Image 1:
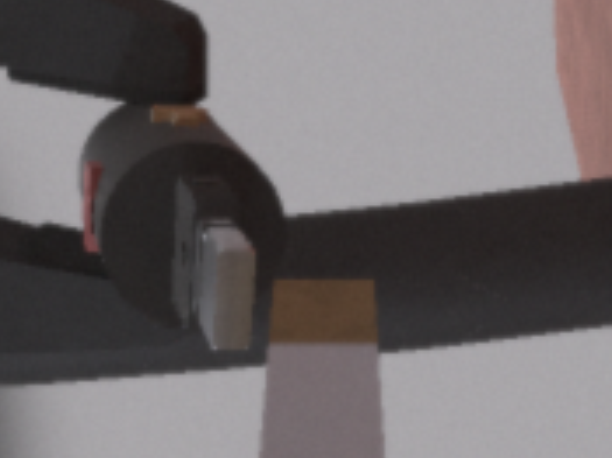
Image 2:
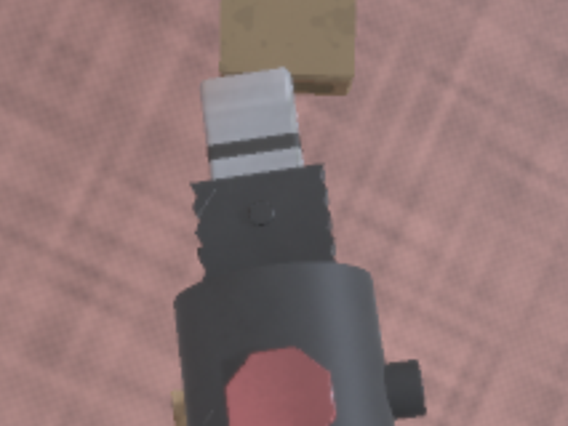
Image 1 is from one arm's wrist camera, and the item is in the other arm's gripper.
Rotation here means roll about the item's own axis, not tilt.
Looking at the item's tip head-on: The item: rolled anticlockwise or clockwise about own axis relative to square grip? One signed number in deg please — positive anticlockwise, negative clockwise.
-4
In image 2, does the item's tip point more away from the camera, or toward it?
Away
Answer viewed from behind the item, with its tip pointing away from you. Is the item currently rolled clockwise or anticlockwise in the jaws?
Anticlockwise
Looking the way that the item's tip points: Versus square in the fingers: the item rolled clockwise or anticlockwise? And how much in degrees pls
Anticlockwise, 4°
